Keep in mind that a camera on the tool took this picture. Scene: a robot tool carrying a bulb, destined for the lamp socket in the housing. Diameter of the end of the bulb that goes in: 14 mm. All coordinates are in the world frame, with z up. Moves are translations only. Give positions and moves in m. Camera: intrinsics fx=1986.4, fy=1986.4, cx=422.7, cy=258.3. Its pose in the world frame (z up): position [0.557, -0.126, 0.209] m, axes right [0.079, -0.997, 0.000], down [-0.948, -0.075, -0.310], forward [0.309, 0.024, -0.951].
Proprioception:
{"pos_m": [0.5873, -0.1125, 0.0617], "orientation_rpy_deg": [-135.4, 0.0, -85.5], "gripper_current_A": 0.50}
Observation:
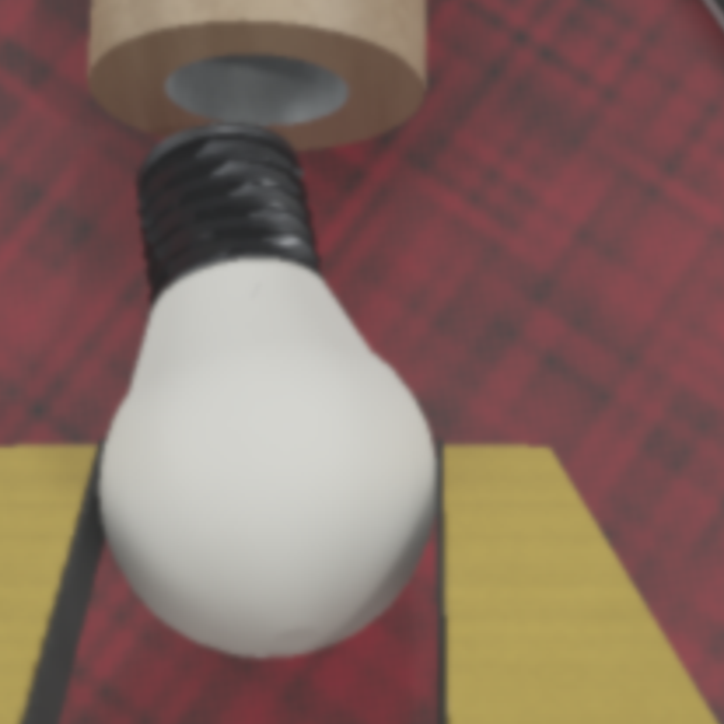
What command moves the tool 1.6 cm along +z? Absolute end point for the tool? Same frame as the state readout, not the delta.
[0.5873, -0.1125, 0.0777]
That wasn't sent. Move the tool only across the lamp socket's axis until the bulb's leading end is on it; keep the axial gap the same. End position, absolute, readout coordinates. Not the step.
[0.5875, -0.1156, 0.0622]
